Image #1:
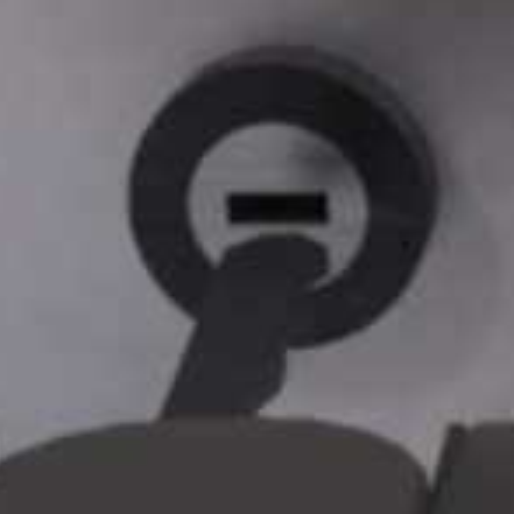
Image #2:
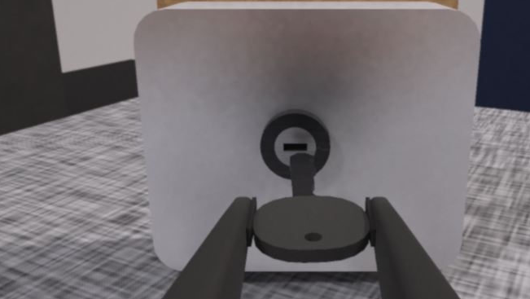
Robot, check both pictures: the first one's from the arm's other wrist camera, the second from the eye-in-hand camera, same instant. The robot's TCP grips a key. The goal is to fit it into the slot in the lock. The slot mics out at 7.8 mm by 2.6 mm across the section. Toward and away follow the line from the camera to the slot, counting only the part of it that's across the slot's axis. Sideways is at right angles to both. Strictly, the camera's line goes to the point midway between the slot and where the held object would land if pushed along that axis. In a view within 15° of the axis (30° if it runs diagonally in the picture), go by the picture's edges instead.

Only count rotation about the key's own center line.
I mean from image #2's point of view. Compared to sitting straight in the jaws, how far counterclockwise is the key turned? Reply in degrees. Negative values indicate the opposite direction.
0

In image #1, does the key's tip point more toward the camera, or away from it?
Away

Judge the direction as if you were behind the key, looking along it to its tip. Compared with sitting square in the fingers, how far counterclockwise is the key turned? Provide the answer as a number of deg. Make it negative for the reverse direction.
0
